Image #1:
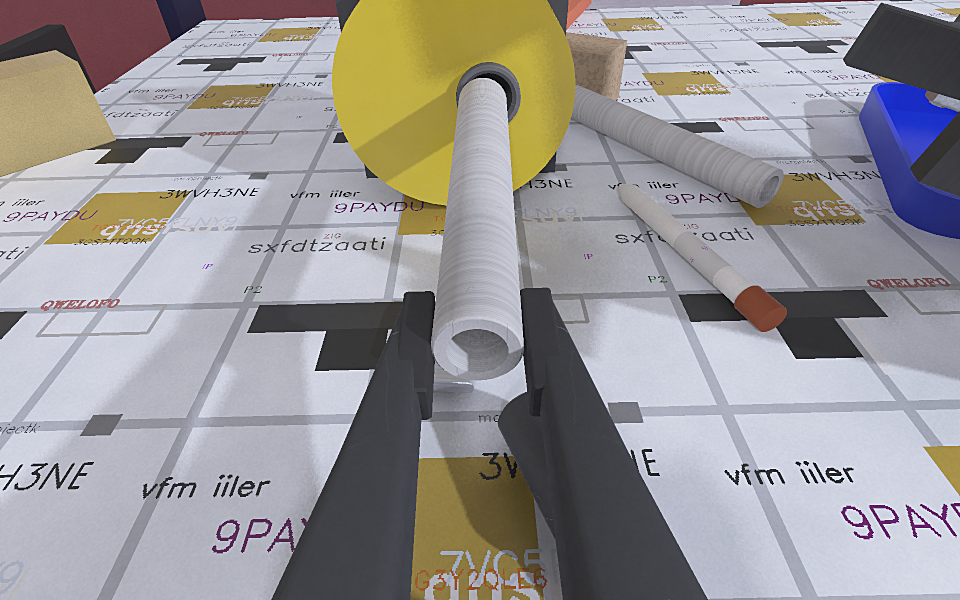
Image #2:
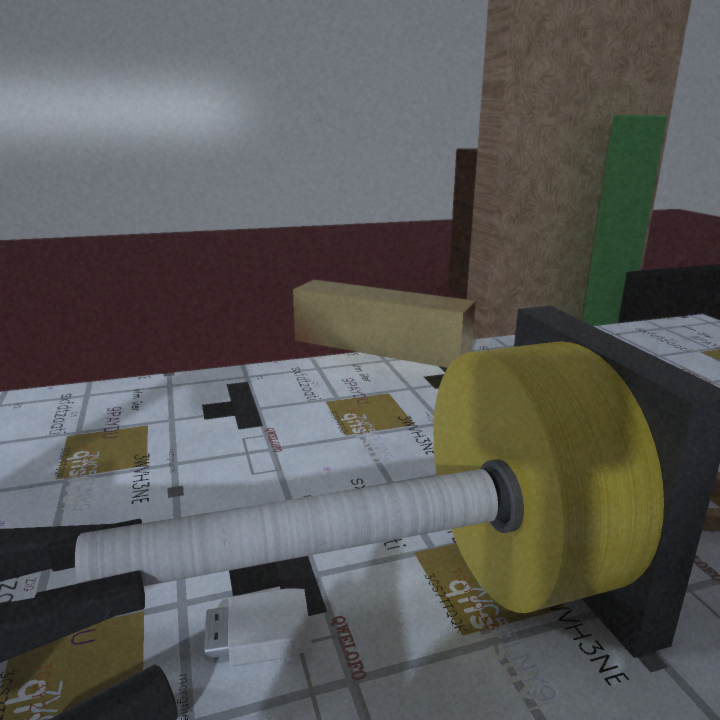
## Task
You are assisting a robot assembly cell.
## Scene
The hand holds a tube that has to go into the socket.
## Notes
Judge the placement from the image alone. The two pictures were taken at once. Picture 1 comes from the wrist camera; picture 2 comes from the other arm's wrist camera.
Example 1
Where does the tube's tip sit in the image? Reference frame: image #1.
(482, 102)
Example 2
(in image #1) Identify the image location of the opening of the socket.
(488, 99)
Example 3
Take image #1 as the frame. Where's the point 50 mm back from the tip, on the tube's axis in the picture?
(481, 162)
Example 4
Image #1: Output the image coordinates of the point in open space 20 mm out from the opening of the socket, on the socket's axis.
(490, 119)
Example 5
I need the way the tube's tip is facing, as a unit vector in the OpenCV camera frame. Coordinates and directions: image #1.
[0.02, -0.66, 0.75]
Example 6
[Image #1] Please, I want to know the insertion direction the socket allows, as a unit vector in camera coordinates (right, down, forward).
[-0.02, -0.66, 0.76]
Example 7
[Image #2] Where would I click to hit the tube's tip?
(485, 495)
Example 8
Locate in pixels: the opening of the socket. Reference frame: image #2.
(494, 496)
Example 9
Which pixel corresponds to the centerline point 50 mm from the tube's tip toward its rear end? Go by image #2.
(347, 518)
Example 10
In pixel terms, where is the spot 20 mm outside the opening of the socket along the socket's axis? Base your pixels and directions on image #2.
(442, 507)
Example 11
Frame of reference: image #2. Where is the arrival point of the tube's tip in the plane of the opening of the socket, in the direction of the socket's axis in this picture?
(491, 493)
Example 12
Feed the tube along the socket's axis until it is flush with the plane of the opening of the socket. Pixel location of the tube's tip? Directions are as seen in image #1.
(482, 100)
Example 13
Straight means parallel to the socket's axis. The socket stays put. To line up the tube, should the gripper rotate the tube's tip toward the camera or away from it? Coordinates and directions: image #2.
Rotate the tip 2° away from the camera.
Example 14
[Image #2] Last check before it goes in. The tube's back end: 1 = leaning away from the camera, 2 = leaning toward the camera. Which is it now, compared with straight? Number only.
1
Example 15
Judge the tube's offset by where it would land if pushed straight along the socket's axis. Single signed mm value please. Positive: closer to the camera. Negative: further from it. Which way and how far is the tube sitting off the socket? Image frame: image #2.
-2.0
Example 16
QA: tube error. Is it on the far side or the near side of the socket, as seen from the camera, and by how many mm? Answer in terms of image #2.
Far side, 2.0 mm
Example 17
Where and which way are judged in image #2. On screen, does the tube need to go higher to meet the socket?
No
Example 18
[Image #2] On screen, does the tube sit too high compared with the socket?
Yes
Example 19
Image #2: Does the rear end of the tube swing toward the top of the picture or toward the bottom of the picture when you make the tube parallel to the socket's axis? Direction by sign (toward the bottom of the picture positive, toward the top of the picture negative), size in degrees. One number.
+1
